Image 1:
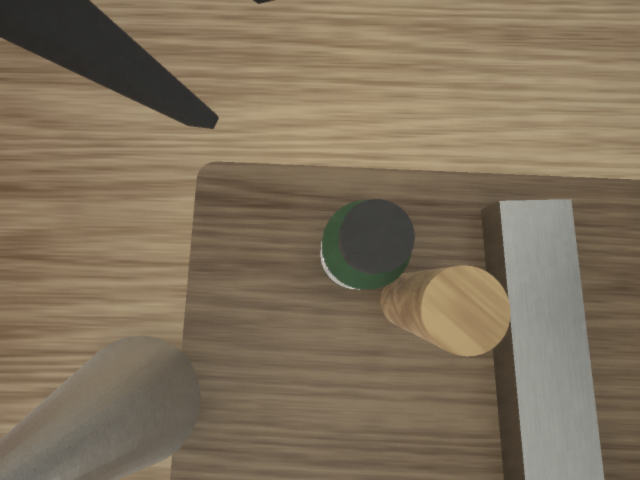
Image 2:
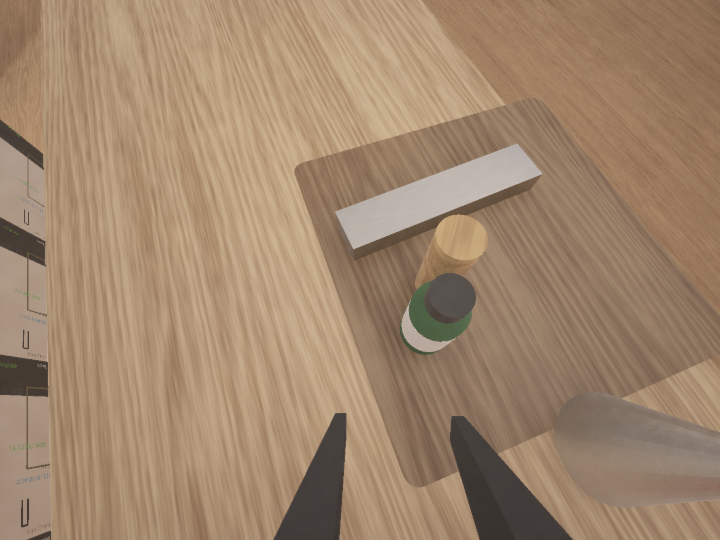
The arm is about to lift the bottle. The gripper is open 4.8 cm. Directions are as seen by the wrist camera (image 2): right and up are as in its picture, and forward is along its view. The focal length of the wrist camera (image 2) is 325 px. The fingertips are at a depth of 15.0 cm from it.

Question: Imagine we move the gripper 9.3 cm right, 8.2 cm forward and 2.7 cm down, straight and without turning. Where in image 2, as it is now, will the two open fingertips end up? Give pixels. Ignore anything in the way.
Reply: [481, 406] and [549, 408]

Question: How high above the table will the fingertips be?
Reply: 2.4 cm

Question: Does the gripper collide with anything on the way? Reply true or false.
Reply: false
